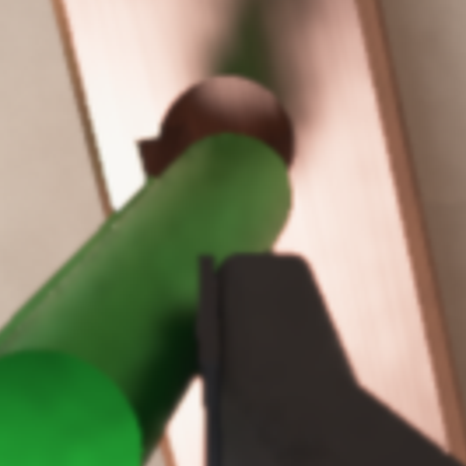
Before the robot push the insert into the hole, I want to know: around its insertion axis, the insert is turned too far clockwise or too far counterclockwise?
Too far clockwise
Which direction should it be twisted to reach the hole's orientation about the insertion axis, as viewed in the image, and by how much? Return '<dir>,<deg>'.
counterclockwise,11
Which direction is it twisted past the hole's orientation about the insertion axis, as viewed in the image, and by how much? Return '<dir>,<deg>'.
clockwise,11
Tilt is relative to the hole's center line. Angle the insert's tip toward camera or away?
toward
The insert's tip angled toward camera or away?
away
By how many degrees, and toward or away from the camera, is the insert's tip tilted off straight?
3 degrees, away from the camera.
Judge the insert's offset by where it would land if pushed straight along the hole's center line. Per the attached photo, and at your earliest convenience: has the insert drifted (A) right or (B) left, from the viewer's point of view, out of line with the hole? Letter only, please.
A
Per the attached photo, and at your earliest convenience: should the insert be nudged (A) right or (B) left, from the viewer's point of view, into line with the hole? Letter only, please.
B
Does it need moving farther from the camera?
No.
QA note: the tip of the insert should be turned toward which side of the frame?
Left
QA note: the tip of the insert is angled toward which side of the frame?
Right
